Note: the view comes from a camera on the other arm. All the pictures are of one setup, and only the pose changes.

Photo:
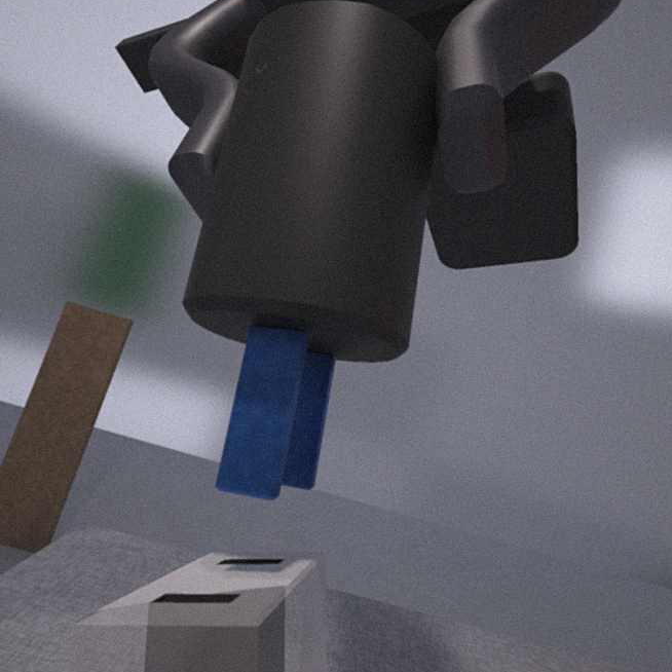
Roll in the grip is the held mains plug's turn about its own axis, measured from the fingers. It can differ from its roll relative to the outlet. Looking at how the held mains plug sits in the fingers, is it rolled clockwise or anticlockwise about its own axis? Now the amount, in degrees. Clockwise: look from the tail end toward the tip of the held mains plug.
Anticlockwise, 7°

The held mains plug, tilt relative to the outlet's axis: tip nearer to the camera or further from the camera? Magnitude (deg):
Further, 3°

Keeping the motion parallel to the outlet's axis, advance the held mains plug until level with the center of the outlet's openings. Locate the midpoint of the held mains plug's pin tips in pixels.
x=268, y=565

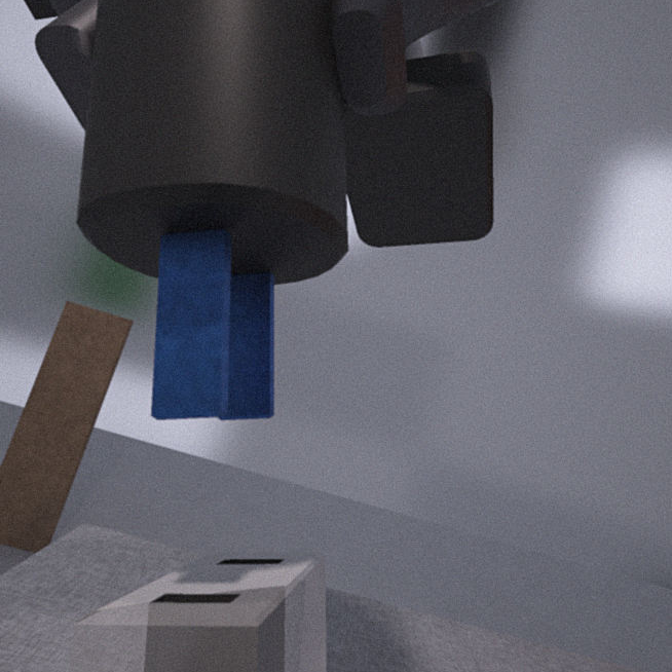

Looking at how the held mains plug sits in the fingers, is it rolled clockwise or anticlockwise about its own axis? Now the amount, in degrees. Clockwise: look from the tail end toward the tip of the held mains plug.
0°

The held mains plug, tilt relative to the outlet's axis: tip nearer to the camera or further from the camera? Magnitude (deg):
Further, 2°

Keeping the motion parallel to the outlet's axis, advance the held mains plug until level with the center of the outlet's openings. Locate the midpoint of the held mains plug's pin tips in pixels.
x=213, y=588

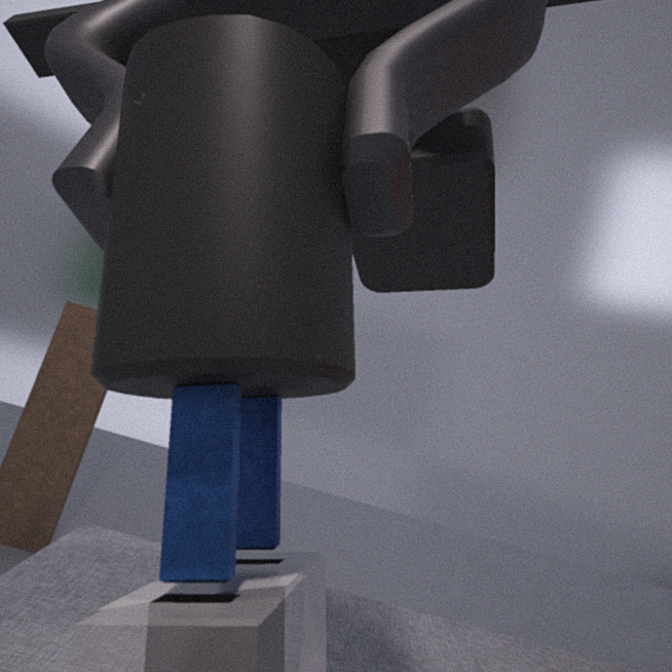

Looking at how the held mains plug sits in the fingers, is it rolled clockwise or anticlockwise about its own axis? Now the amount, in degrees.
0°

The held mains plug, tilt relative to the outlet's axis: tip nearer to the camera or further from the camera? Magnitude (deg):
0°

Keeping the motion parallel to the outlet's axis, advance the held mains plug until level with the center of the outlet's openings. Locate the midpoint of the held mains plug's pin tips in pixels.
x=227, y=577

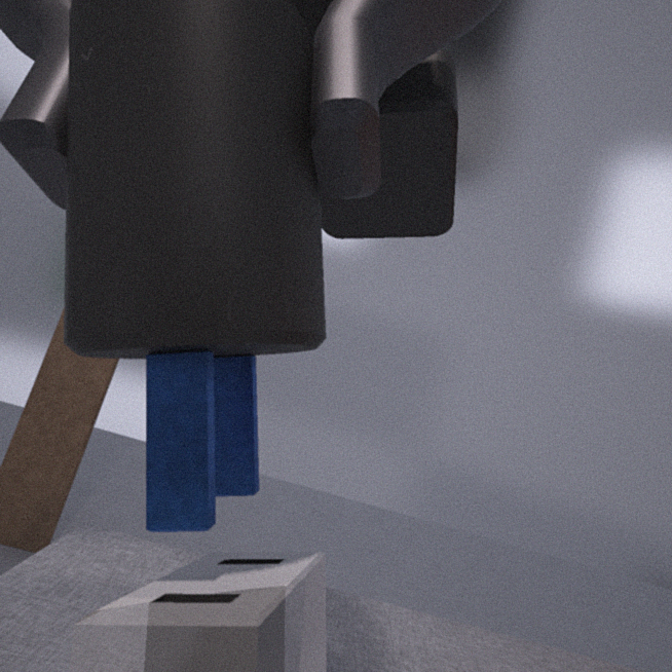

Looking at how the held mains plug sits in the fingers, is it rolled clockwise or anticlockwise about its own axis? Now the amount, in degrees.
Clockwise, 4°

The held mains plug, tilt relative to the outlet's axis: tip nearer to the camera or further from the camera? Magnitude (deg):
Further, 8°

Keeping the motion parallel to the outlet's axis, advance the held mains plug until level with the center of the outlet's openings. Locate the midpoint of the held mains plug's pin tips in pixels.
x=207, y=569

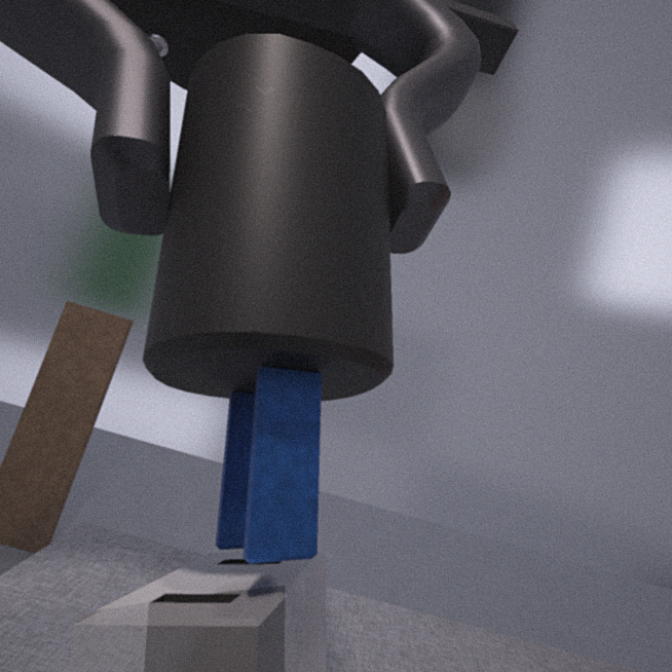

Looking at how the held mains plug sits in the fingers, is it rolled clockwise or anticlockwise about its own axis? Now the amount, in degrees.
Anticlockwise, 6°

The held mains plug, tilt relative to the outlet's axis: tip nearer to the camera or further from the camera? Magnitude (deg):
Nearer, 5°

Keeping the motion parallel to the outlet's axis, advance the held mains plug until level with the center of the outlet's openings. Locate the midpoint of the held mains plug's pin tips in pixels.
x=260, y=578

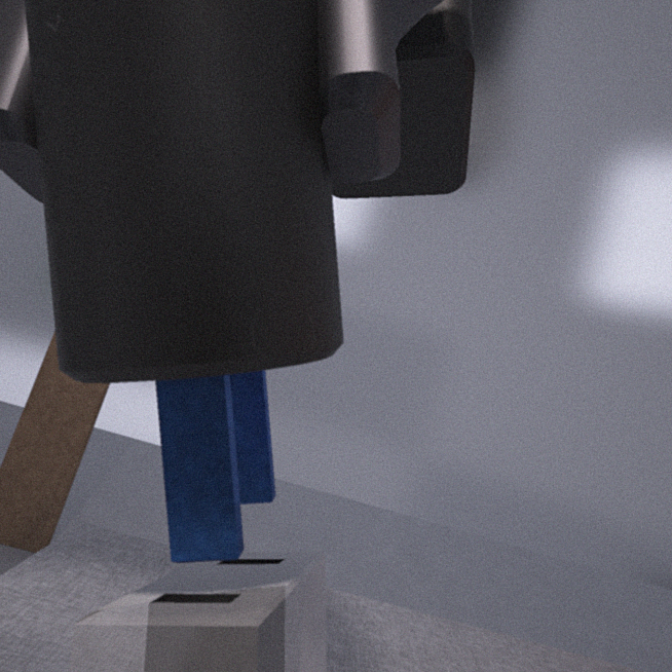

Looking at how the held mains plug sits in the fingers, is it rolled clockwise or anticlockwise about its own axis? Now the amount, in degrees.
0°

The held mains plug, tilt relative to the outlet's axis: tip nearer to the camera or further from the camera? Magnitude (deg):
Further, 15°

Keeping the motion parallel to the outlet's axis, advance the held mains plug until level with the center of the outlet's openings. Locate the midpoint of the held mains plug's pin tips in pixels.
x=229, y=572

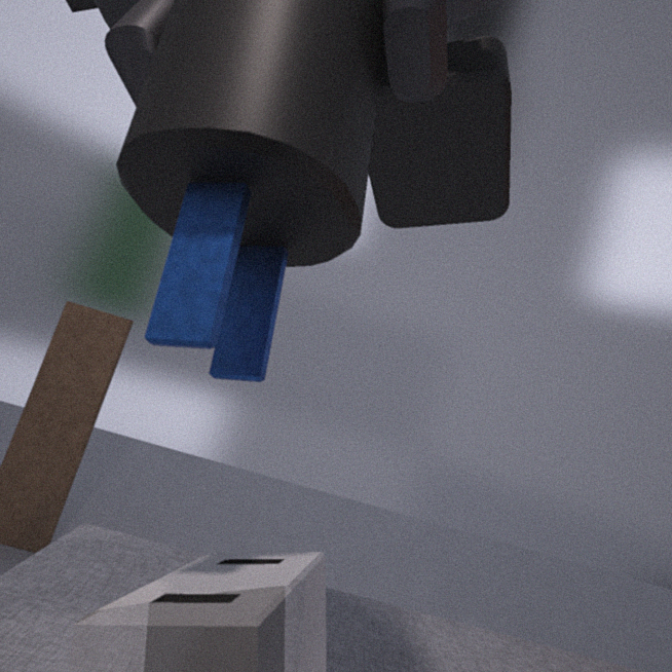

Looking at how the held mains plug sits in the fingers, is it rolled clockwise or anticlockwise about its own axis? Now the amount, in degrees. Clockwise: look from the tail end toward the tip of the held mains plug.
0°

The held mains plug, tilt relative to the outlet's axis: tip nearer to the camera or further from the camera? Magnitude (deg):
Nearer, 3°

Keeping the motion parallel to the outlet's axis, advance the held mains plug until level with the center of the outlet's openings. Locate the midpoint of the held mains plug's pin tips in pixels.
x=200, y=590

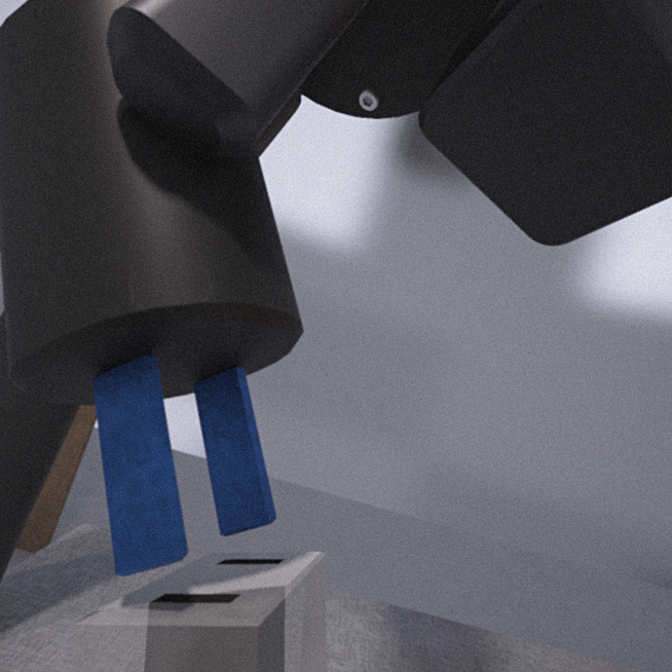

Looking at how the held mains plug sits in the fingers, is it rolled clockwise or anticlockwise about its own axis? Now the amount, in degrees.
Anticlockwise, 31°

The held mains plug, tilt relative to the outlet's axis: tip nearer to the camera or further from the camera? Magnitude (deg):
Nearer, 6°

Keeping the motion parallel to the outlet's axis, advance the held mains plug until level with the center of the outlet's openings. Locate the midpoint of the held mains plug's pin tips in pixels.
x=205, y=591
